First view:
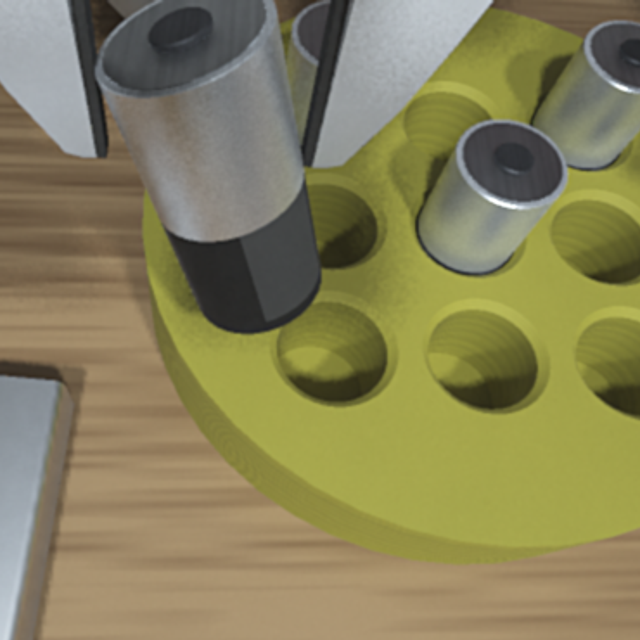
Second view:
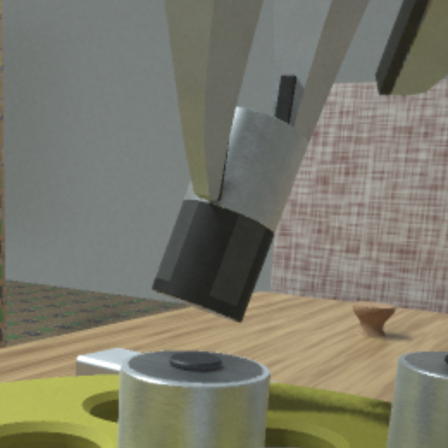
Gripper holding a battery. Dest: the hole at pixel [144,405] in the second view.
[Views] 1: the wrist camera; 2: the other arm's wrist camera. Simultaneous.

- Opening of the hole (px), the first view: (334, 346)
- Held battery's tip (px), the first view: (258, 284)
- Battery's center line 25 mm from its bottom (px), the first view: (227, 185)
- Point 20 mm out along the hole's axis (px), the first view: (355, 302)
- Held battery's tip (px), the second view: (196, 306)
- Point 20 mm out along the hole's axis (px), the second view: (147, 328)
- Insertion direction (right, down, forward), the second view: [-0.05, 0.97, 0.25]
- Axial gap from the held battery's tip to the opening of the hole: 23.3 mm
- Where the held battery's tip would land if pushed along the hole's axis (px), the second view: (191, 390)
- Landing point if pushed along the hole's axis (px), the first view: (248, 339)
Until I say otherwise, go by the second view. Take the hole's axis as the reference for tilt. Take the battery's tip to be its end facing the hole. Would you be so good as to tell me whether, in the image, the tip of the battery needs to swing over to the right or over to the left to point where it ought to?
It needs to swing 18° over to the right.
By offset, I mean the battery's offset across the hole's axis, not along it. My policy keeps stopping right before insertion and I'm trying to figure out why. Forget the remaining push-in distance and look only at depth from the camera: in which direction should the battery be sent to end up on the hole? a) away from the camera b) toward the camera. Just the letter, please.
b
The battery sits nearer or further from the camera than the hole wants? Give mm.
Further, 16.8 mm.
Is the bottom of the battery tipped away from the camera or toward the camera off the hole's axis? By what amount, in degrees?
Toward, 10°
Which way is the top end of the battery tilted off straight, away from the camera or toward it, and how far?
Away from the camera, 10 degrees
